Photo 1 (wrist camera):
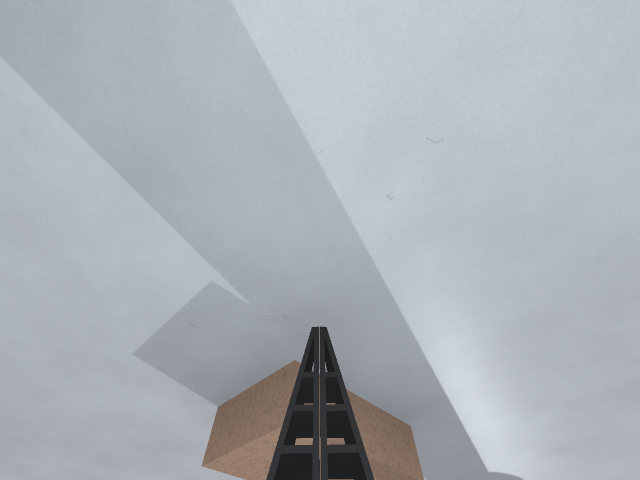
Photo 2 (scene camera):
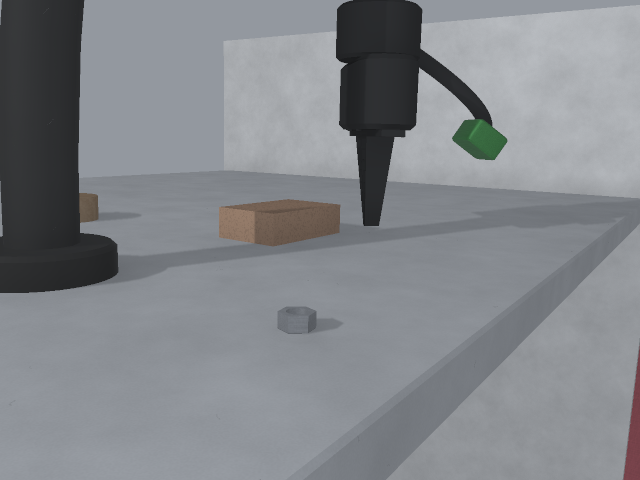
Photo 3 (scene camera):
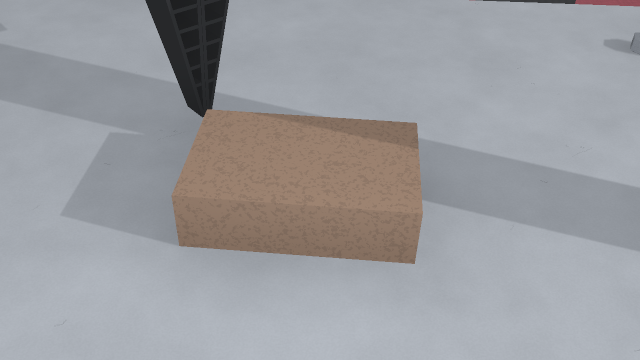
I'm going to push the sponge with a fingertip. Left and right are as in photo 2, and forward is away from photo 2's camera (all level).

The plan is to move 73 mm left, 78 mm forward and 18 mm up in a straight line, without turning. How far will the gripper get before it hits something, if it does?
All the way
